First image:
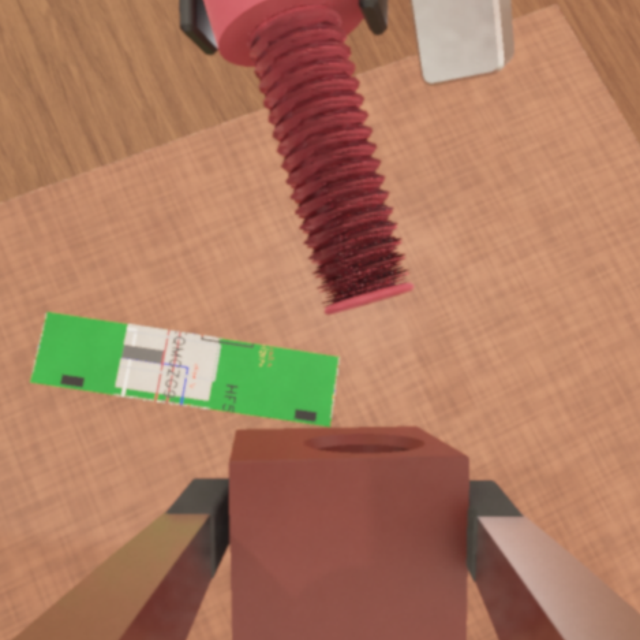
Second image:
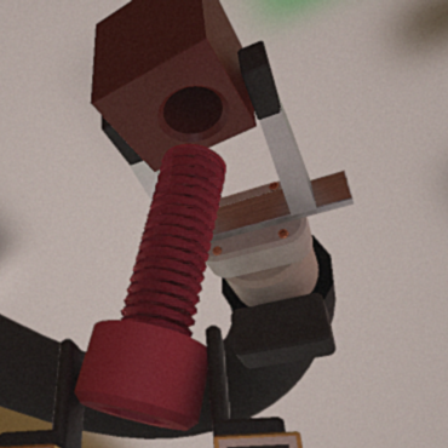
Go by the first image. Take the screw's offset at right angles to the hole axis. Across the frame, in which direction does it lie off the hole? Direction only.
right
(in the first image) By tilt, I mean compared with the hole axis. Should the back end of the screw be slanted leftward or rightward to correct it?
It should be slanted rightward.
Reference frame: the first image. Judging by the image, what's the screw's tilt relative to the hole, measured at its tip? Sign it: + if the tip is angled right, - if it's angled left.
16°
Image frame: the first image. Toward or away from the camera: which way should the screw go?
Toward the camera
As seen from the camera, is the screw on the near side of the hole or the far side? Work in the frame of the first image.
far
